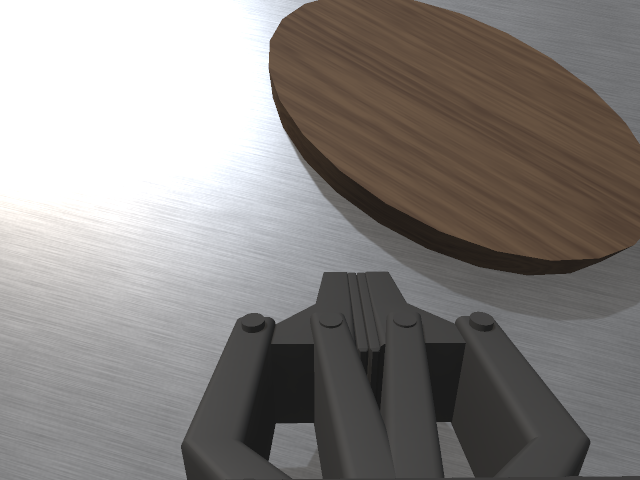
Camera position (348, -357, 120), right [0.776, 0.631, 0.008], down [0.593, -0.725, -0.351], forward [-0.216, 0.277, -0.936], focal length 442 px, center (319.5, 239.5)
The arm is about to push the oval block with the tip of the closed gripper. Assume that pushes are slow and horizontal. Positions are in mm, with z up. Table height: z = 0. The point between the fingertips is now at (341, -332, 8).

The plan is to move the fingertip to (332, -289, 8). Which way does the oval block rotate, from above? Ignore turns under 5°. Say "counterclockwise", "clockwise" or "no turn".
no turn
